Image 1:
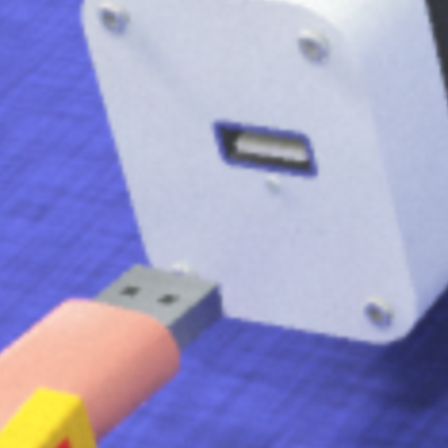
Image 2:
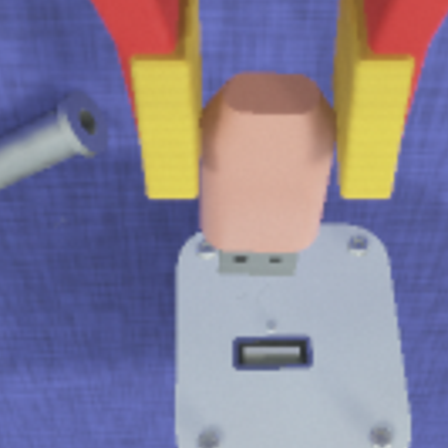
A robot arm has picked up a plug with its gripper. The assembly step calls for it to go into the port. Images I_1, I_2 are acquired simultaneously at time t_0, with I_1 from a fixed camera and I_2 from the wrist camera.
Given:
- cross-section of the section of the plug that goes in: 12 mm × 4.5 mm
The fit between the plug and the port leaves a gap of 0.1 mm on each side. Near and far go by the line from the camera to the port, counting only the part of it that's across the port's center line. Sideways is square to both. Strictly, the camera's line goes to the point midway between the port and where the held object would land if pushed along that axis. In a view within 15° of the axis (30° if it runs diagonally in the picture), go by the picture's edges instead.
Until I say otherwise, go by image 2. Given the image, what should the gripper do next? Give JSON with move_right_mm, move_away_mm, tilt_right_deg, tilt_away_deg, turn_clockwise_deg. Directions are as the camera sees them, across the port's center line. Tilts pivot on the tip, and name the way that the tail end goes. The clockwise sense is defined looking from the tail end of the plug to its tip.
{"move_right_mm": 3.2, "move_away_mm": -2.3, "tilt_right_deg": -2, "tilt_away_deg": 6, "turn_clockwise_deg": -2}
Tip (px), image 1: x=180, y=288
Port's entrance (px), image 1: x=265, y=148
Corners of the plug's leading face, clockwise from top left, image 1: x=135, y=262, x=220, y=281, x=225, y=315, x=141, y=296
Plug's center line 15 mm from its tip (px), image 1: x=105, y=351
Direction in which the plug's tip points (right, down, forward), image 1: [0.51, -0.46, 0.72]
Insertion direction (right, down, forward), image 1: [0.48, -0.56, 0.68]
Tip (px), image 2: x=256, y=263
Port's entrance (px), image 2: x=272, y=352
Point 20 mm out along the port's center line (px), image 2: x=275, y=293
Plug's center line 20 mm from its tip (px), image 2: x=262, y=199
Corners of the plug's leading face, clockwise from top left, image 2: x=218, y=249, x=294, y=251, x=294, y=276, x=217, y=275
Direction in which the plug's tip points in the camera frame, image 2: [-0.03, 0.51, 0.86]
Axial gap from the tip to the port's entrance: 25 mm
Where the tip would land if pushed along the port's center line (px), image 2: x=254, y=340
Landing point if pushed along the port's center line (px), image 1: x=290, y=169
